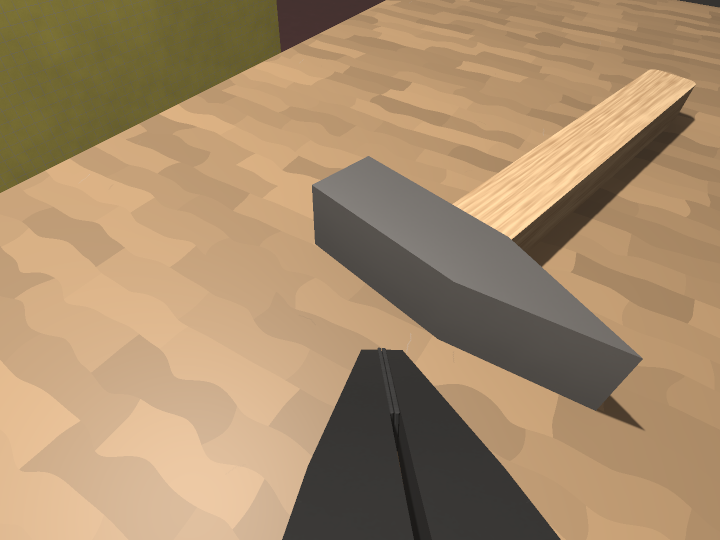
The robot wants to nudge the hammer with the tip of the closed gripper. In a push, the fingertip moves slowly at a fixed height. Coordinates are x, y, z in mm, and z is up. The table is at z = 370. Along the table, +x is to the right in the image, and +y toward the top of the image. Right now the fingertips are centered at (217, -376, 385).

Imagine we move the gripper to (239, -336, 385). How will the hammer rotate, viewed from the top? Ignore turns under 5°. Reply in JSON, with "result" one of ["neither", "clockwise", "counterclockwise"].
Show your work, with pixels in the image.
The push goes from (380, 362) to (439, 262).
In the image, it goes mostly up.
The center of mass is at (451, 245).
The push's line passes through the center of mass.
Pushing up, through the center of mass, slides it with almost no turn.
Answer: {"result": "neither"}
